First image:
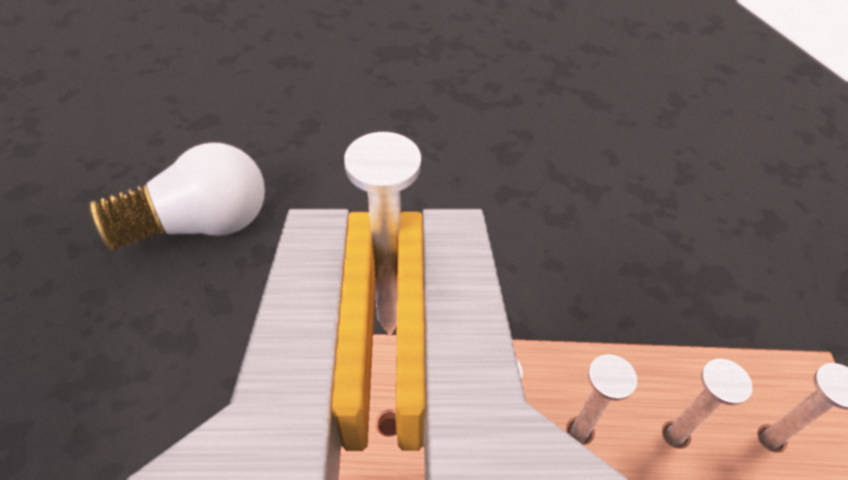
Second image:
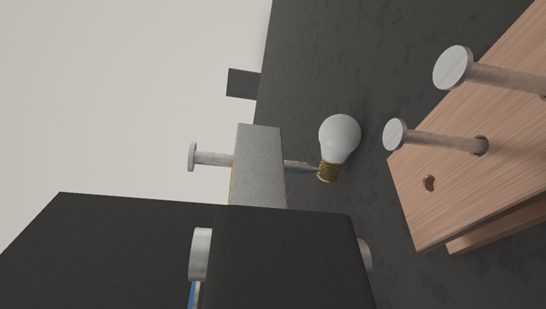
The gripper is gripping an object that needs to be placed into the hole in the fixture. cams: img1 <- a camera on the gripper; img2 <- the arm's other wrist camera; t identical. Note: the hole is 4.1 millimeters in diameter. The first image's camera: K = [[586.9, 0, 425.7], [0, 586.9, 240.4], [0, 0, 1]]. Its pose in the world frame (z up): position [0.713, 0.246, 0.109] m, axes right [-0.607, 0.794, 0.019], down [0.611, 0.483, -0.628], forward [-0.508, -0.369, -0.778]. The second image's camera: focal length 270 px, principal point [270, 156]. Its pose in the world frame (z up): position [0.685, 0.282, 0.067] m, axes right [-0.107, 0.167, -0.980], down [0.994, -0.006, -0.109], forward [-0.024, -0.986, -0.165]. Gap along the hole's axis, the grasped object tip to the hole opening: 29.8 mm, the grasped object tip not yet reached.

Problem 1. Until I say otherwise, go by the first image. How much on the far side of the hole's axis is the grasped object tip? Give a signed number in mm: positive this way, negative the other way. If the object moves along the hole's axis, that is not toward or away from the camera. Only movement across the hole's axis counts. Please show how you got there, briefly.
The first image: tip at [389, 333], hole at [389, 422]
The second image: tip at [322, 170], hole at [429, 183]
Let g be the gap along the axis, d the offset away from the first image's camera, and s the offset to the right in the first image
s ≈ 0.9 mm
In the first image it looks 10.9 mm out along the axis: 0.37 g + 0.93 d - 0.01 s = 10.9
In the second image it looks 22.3 mm out along the axis: 0.76 g + 0.43 d - 0.48 s = 22.3
Solving: g = 30.0 mm, d = -0.2 mm
Answer: -0.2
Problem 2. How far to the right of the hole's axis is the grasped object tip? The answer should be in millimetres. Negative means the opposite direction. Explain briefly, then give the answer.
Tip at [389, 333], hole at [389, 422]
Gap along the axis ≈ 29.8 mm
Pushed straight in, it lands at [395, 423]
Its miss has a component of 5.5 px right
Scale that way ≈ 5.99 px/mm
Offset = 5.5 / 5.99 = 0.9 mm
Answer: 0.9
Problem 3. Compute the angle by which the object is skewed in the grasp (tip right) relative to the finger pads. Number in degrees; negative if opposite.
-1
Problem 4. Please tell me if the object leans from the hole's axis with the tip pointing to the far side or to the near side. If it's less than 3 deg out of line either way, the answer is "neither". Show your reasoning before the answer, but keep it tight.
Tip at [389, 333]
30 mm back along its center line: [383, 164]
If it were straight, that would be at [380, 161]
The difference has a component of 3.0 px to the near side
At about 7.9 px/mm, that's 3.0 / 7.9 = 0.4 mm
Its tail end leans asin(0.4 / 30) = 1° that way, so its tip points to the far side
Answer: neither
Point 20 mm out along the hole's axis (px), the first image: [385, 368]
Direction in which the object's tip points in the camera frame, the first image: [-0.03, 0.62, 0.79]
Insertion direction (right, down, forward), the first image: [-0.02, 0.63, 0.78]
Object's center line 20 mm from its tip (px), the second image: [239, 161]
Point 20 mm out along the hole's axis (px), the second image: [358, 176]
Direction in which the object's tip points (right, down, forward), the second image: [0.98, 0.11, 0.18]
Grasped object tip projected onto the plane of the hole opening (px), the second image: [431, 181]
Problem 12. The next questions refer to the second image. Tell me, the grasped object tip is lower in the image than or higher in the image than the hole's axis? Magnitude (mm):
0.5 mm higher
